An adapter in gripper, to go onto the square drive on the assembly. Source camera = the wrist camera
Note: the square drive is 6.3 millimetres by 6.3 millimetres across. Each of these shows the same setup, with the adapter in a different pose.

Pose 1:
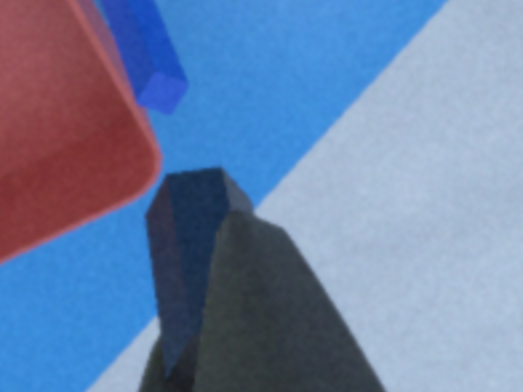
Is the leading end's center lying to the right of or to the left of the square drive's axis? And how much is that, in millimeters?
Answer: Left, 1.0 mm
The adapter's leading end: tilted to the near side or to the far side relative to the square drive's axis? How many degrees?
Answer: Far side, 6°
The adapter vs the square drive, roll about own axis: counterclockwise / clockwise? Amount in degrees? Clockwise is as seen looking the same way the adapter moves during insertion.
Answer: Counterclockwise, 6°
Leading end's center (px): (197, 206)
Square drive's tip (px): (163, 94)
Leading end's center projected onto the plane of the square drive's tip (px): (150, 80)

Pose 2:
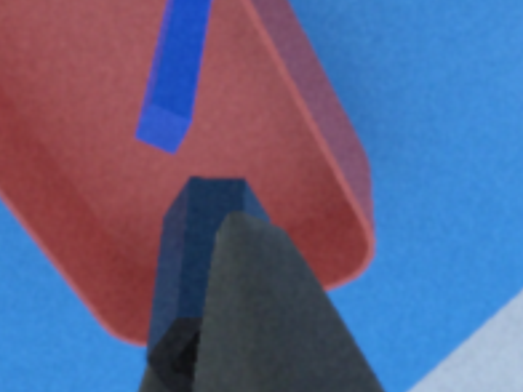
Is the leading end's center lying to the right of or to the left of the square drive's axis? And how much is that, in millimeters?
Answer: Right, 9.2 mm
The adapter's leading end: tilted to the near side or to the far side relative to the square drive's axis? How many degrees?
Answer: Far side, 4°
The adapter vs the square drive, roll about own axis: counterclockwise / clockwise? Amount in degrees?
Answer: Clockwise, 6°
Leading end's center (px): (216, 216)
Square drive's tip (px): (162, 129)
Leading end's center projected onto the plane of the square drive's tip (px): (224, 155)

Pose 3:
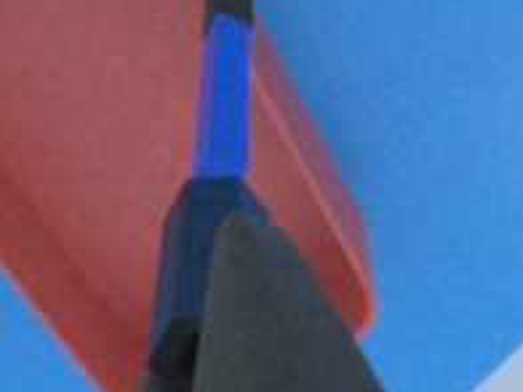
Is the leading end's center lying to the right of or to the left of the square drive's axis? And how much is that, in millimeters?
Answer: 0.0 mm
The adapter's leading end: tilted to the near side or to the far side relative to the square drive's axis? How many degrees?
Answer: 0°
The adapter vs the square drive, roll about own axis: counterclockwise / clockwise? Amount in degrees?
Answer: 0°
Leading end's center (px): (217, 215)
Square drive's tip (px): (219, 177)
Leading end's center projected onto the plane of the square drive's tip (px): (219, 177)

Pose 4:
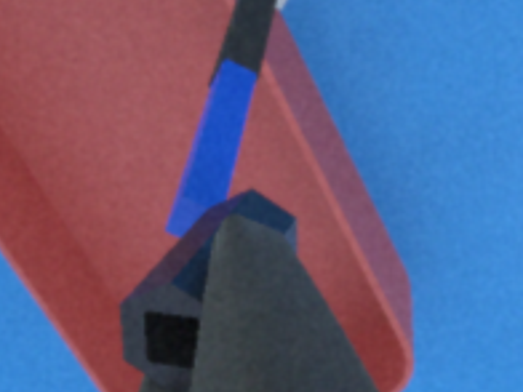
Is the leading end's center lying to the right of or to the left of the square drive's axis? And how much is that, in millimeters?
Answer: Right, 8.4 mm
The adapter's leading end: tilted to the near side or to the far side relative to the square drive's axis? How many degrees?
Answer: Far side, 4°
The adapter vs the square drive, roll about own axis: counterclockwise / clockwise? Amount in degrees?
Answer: Counterclockwise, 29°
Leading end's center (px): (253, 236)
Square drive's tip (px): (193, 223)
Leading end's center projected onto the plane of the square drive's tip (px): (256, 219)

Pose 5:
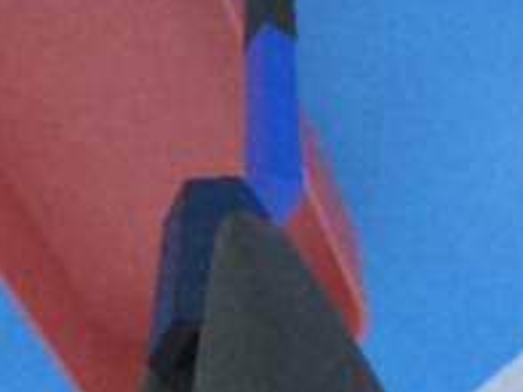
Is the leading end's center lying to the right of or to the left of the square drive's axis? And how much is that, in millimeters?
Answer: Left, 7.7 mm
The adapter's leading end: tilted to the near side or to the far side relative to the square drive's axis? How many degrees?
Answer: 0°
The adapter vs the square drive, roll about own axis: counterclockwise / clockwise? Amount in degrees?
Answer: Counterclockwise, 4°
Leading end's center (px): (217, 215)
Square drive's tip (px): (274, 198)
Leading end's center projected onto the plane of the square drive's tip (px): (217, 202)

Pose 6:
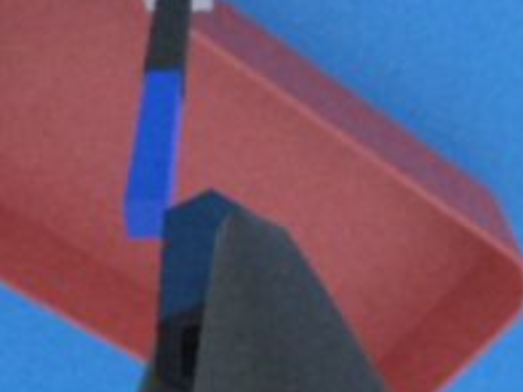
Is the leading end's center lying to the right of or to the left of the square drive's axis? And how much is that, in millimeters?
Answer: Right, 9.0 mm
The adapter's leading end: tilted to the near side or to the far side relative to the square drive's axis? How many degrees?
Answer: Far side, 5°
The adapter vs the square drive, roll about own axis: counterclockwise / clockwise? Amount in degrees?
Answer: Clockwise, 4°
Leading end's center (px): (208, 236)
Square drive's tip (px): (146, 219)
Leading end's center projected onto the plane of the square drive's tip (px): (209, 196)

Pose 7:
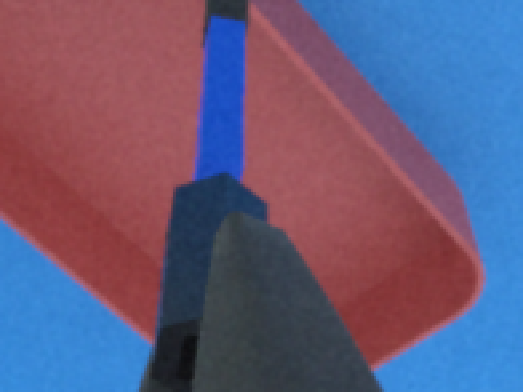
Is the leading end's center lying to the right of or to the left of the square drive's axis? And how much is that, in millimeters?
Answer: 0.0 mm
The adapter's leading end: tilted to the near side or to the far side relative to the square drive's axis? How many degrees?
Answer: 0°
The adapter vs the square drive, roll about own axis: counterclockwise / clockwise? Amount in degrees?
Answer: 0°
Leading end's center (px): (216, 216)
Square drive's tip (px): (217, 181)
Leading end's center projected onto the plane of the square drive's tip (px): (218, 181)

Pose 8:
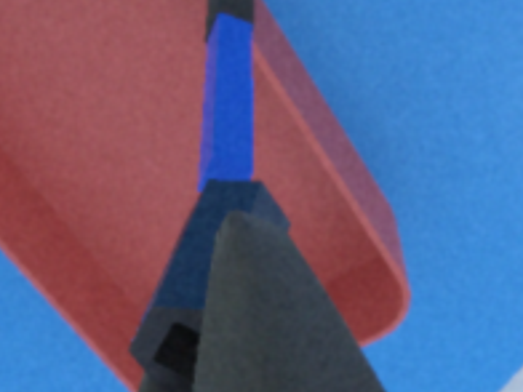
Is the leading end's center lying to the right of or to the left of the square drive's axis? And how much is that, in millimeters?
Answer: Right, 1.9 mm
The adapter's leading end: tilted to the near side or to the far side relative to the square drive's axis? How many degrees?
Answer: Far side, 2°
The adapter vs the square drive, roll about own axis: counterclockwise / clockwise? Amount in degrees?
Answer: Clockwise, 4°
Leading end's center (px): (238, 219)
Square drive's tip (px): (225, 180)
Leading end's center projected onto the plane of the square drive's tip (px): (238, 186)
